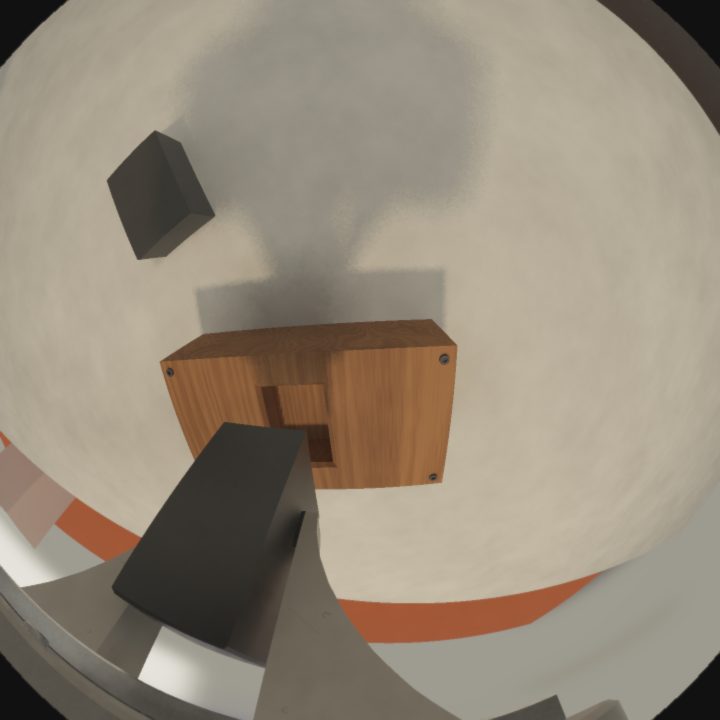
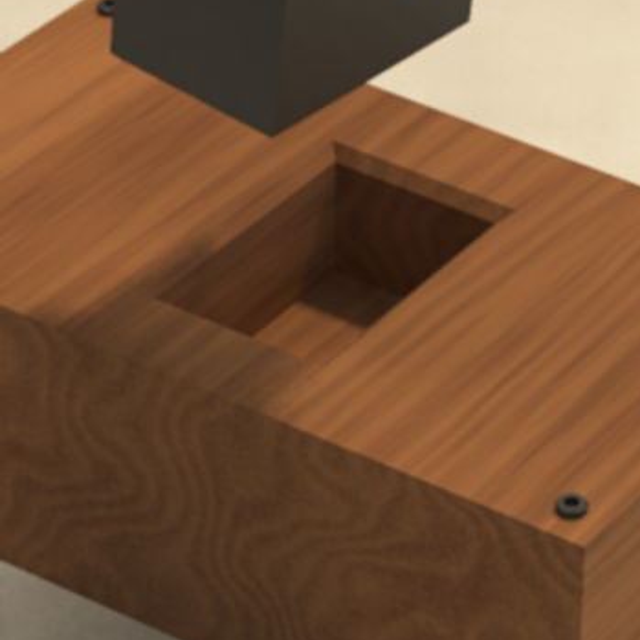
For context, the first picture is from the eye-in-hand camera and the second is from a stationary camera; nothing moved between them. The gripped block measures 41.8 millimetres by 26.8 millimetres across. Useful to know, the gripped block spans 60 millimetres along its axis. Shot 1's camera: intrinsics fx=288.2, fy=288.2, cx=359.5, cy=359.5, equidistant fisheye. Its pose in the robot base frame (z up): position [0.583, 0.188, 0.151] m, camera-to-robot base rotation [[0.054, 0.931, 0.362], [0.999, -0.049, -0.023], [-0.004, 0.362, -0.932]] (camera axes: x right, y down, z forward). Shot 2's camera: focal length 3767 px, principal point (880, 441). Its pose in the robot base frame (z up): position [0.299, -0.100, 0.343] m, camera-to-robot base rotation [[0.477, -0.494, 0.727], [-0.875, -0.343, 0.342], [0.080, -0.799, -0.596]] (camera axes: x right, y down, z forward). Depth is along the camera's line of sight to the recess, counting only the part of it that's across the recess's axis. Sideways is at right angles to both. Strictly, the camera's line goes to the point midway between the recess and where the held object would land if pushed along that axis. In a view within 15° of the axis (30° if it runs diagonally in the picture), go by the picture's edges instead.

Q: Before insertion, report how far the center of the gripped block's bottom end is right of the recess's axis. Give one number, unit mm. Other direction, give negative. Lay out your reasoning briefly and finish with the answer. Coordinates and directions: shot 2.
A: Leading end at (293, 42), recess at (328, 248)
Gap along the axis ≈ 36.5 mm
Pushed straight in, it lands at (296, 270)
Its miss has a component of 31.8 px left
Scale that way ≈ 7.3 px/mm
Offset = 31.8 / 7.3 = 4.4 mm
Answer: -4.4

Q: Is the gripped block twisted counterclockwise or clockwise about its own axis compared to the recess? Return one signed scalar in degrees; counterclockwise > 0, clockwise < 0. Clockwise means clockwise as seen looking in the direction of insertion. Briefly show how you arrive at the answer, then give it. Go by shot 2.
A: Across its leading end, its midline runs from (219, 4) to (368, 80)
Matched to the recess, that would run from (215, 6) to (371, 79)
So it's rolled about 3° clockwise
Answer: -3

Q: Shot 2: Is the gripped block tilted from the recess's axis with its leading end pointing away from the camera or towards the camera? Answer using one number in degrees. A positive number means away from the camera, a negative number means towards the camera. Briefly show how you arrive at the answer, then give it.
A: If it were straight, the gripped block would be seen about 59° from end-on
It's seen about 58° from end-on
Its rear end leans 59 - 58 = 1° towards the camera, so its leading end points away from the camera
Answer: +1

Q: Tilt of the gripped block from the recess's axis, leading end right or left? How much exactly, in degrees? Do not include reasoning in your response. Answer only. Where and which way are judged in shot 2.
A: 6° left

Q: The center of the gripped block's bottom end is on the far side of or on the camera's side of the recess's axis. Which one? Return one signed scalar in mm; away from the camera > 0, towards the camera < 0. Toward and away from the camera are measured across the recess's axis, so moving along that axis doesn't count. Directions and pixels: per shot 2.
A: -5.4

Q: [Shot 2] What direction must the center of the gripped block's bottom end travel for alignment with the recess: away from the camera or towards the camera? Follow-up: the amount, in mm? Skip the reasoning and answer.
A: 5.4 mm away
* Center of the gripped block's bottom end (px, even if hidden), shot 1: (275, 473)
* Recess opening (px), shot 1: (297, 429)
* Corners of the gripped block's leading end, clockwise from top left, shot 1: (228, 422), (304, 431), (317, 513), (255, 503)
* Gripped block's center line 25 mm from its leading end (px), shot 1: (250, 534)
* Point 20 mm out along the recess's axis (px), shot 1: (288, 458)
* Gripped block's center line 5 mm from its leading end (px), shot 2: (296, 9)
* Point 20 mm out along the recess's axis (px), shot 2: (327, 126)
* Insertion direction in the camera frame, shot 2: [-0.08, 0.80, 0.60]
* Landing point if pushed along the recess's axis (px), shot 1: (295, 416)
